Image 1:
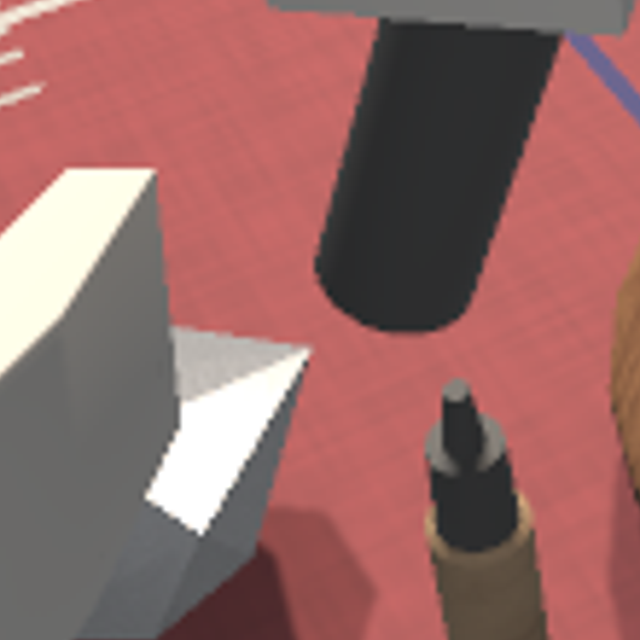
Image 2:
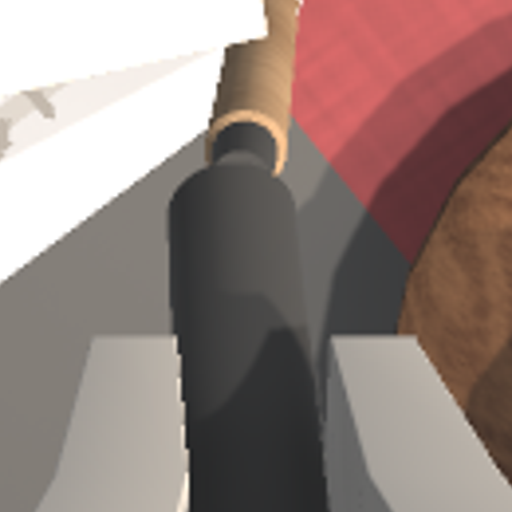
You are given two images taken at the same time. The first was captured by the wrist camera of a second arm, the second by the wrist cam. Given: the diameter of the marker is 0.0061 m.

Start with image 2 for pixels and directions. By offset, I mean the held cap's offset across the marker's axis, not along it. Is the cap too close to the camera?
Yes.

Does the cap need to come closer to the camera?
No.

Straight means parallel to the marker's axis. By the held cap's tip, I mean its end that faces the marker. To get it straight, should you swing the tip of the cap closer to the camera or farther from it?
farther

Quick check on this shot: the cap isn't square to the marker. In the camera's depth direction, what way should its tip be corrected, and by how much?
Away from the camera, 18°

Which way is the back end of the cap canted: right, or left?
It's canted right.

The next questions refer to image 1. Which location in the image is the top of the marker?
(455, 389)

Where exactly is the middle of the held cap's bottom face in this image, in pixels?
(394, 277)

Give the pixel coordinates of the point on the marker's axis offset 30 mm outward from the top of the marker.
(397, 47)

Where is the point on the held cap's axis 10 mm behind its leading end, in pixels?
(429, 163)

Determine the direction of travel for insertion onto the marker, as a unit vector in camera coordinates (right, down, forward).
[0.03, 0.73, 0.68]

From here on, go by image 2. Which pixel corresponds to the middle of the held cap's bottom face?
(231, 211)

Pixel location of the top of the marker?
(237, 201)

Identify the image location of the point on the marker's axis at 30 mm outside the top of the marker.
(216, 338)

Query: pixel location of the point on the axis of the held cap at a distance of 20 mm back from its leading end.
(243, 383)

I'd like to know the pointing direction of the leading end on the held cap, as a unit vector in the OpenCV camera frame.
[0.01, -0.64, 0.77]

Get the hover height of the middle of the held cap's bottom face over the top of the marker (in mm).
10.6

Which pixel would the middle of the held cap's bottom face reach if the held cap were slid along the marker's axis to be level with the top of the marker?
(237, 170)

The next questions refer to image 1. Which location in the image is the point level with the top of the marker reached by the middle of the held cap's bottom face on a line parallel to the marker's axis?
(415, 385)
